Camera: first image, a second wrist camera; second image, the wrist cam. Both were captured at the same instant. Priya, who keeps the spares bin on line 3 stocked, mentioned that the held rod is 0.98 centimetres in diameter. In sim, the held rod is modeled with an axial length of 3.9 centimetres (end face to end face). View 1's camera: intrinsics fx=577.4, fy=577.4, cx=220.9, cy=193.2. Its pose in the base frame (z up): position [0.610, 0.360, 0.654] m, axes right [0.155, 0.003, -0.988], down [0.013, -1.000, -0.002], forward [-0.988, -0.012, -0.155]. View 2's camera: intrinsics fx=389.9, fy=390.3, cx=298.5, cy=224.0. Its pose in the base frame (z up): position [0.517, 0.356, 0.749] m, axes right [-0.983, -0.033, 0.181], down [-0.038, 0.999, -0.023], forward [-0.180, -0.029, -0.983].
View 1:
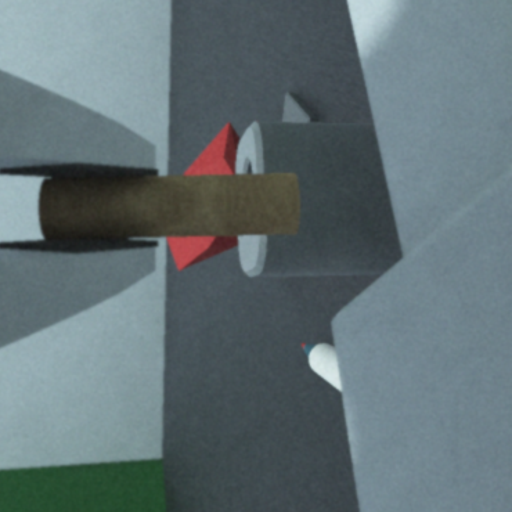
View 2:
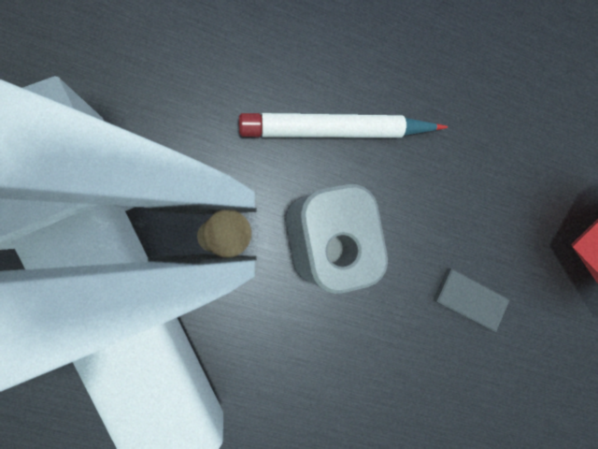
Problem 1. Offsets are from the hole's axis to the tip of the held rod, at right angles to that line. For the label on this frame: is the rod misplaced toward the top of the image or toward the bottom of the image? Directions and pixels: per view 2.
Top
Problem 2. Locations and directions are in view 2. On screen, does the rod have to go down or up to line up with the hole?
Down
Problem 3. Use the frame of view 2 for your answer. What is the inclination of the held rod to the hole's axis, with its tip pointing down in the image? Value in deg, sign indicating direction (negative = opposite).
1
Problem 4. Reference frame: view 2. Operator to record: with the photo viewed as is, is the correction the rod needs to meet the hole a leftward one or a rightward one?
Rightward
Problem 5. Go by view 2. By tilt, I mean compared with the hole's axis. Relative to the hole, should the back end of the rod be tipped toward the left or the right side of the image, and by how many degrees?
Toward the left side, 6 degrees
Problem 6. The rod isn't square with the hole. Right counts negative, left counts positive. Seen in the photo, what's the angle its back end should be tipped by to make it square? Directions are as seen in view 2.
6°
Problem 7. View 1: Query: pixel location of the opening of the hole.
(247, 183)
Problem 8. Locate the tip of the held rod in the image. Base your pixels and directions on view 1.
(294, 203)
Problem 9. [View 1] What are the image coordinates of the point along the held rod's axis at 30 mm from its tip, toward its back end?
(103, 207)
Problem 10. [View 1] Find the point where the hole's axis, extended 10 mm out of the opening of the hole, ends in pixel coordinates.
(203, 182)
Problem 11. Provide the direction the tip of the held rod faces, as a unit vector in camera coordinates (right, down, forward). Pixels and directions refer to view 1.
[1.00, -0.02, 0.05]
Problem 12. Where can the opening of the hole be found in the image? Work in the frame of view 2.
(343, 250)
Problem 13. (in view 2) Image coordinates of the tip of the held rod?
(213, 236)
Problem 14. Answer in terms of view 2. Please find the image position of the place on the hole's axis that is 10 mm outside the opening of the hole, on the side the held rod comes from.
(353, 252)
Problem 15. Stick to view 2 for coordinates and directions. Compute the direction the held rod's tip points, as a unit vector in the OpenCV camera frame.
[-0.29, 0.04, 0.96]
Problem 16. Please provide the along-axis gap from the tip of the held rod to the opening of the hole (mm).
0.7 mm
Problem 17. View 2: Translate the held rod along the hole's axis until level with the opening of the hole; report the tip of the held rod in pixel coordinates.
(214, 236)
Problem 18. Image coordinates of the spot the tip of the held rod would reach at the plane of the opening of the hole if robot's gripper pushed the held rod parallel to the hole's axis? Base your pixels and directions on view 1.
(298, 203)
